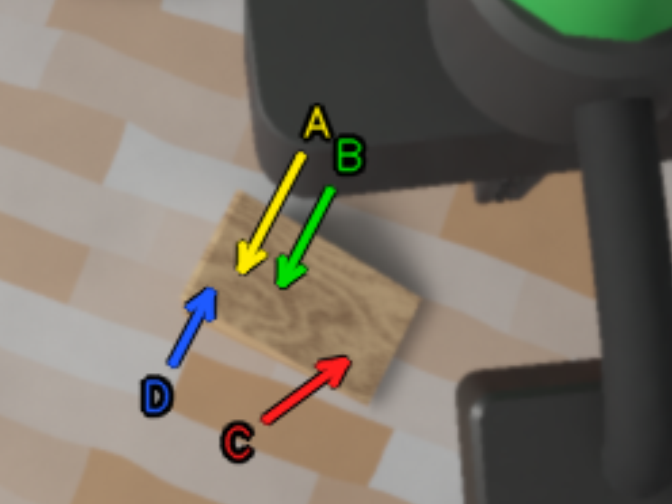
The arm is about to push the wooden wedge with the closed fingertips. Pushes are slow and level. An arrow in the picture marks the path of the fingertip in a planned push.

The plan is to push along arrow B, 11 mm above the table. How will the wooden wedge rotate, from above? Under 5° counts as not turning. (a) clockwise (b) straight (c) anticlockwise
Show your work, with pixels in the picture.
The push goes from (330, 190) to (282, 283).
In the picture, it goes mostly down.
The center of mass is at (278, 289).
The push's line passes through the center of mass.
Pushing down, through the center of mass, slides it with almost no turn.
Answer: b
